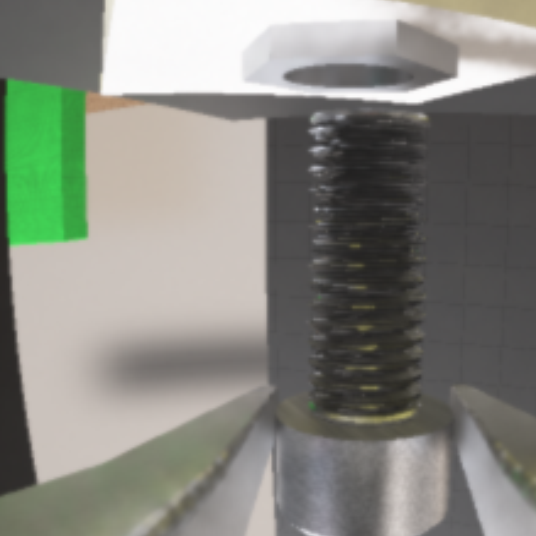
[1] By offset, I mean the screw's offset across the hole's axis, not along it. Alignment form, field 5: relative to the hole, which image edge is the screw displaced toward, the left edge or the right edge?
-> Right edge

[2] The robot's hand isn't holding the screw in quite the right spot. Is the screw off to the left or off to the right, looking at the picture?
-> It's off to the right.

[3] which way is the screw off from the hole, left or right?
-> right
